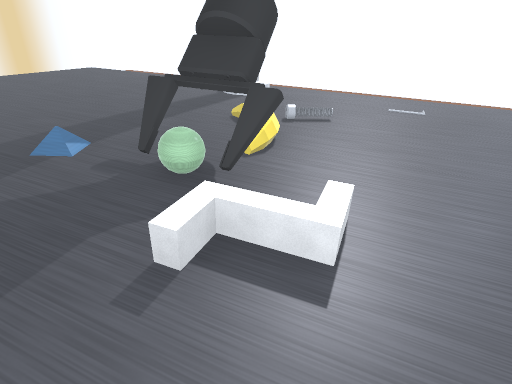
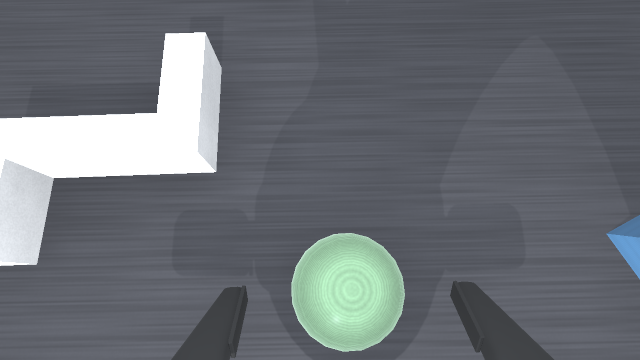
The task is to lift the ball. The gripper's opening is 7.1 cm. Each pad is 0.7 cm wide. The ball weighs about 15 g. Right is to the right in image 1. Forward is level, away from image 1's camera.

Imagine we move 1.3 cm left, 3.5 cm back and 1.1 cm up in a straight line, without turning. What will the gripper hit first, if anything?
Nothing
